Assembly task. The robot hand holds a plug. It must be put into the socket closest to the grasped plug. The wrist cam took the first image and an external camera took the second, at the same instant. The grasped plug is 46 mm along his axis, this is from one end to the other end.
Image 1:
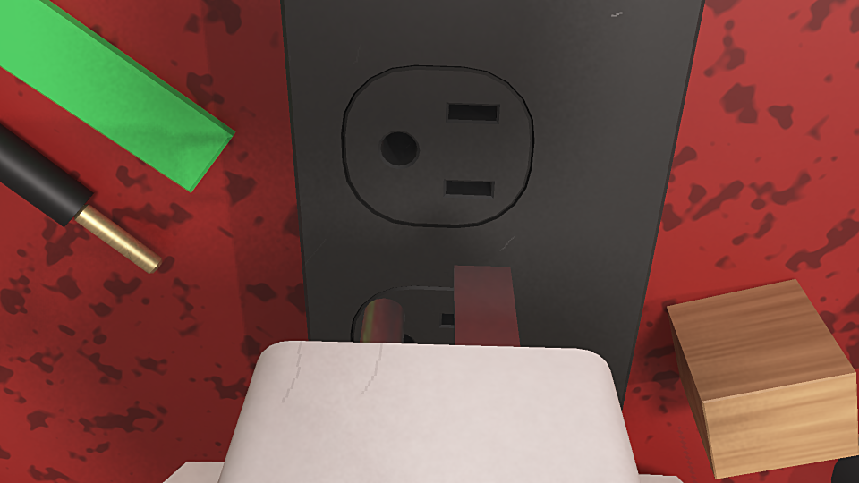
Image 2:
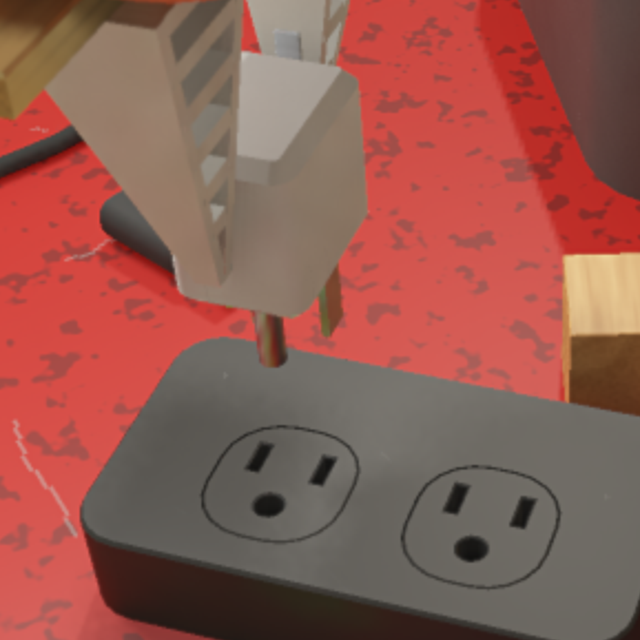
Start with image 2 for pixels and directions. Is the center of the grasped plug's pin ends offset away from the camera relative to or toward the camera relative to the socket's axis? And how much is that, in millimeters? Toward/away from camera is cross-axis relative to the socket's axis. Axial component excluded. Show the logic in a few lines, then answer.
Image 2: tip at (286, 339), socket at (281, 482)
Image 1: tip at (435, 313), socket at (437, 151)
Let g be the gap along the axis, d the offset away from image 2's camera, and s the offset to the right in image 2
s ≈ 4.6 mm
In image 2 it looks 23.9 mm out along the axis: 0.7 g + 0.71 d - 0.01 s = 23.9
In image 1 it looks 18.8 mm out along the axis: 0.42 g - 0.46 d + 0.78 s = 18.8
Solving: g = 35.2 mm, d = -1.0 mm
So: toward, 1.0 mm

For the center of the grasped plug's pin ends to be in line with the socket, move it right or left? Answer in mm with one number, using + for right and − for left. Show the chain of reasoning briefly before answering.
Tip at (286, 339), socket at (281, 482)
Gap along the axis ≈ 35.2 mm
Pushed straight in, it lands at (306, 483)
Its miss has a component of 25.0 px right
Scale that way ≈ 5.48 px/mm
Offset = 25.0 / 5.48 = 4.6 mm
So: -4.6

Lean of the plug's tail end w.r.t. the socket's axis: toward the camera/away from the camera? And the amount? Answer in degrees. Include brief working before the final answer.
If it were straight, the plug would be seen about 49° from end-on
It's seen about 51° from end-on
Its tail end leans 51 - 49 = 2° away from the camera, so its tip points toward the camera
So: away, 2 degrees

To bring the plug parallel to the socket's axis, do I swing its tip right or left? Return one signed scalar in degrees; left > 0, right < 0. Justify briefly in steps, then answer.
Tip at (286, 339)
30 mm back along its center line: (268, 192)
If it were straight, that would be at (267, 194)
The difference has a component of 1.9 px right
At about 6.42 px/mm, that's 1.9 / 6.42 = 0.3 mm
Its tail end leans asin(0.3 / 30) = 1° that way, so its tip points left
So: -1
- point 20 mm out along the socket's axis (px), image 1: (431, 215)
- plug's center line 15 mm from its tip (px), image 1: (432, 403)
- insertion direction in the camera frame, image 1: [0.04, -0.52, 0.85]
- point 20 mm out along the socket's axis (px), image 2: (269, 403)
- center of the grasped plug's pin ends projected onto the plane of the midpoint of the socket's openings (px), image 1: (443, 178)

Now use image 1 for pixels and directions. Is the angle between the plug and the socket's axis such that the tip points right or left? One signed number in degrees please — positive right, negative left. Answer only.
-1

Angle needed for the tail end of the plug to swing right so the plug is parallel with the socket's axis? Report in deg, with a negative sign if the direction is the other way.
-1

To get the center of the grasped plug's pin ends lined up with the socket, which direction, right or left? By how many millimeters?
left, 1.3 mm

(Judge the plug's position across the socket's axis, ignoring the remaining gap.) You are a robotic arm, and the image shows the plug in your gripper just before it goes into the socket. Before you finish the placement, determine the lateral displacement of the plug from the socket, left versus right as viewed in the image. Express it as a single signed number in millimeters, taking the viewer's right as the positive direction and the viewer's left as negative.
+1.3 mm
